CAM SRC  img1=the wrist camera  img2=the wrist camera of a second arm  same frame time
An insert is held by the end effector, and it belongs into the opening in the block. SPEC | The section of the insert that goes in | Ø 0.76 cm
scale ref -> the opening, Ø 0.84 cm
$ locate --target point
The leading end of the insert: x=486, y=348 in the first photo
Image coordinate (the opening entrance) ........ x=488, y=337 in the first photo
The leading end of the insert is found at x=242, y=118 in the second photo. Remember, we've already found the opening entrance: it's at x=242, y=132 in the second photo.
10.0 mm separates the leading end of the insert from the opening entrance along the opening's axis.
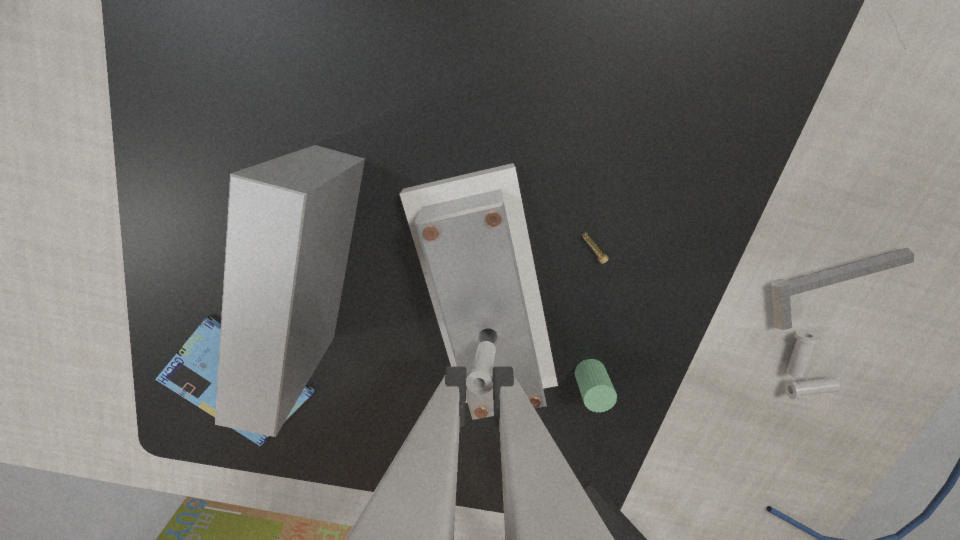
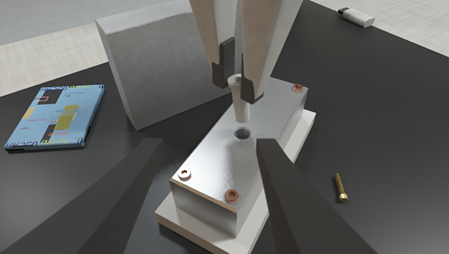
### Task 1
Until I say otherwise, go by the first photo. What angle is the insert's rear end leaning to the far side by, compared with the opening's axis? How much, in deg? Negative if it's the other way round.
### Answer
1
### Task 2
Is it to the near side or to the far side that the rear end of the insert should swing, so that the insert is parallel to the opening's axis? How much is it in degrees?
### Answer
Near side, 1°
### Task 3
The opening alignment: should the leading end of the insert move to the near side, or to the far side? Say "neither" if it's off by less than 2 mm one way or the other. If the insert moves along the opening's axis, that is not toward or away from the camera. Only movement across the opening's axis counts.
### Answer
neither
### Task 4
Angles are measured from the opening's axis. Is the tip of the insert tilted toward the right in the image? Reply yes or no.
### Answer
yes
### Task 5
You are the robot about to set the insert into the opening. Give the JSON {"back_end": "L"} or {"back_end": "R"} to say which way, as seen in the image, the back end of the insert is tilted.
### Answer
{"back_end": "L"}
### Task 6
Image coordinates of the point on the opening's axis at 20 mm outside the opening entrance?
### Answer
x=488, y=362
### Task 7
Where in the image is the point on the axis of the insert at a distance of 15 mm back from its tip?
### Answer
x=482, y=369
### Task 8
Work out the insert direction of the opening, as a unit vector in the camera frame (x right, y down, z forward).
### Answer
[0.00, -0.39, 0.92]
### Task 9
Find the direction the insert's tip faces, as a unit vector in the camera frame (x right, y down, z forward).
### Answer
[0.13, -0.40, 0.91]
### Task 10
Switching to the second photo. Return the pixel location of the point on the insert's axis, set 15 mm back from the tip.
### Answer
x=239, y=94
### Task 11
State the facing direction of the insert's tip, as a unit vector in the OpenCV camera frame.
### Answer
[0.12, 0.76, 0.64]
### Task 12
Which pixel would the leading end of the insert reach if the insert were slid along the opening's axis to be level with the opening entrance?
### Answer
x=241, y=131
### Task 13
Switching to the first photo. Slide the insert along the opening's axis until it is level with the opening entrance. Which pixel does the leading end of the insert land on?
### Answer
x=486, y=336
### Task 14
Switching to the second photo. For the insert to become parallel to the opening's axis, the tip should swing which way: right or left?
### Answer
Left
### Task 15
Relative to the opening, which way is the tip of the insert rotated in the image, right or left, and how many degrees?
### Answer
Right, 7 degrees
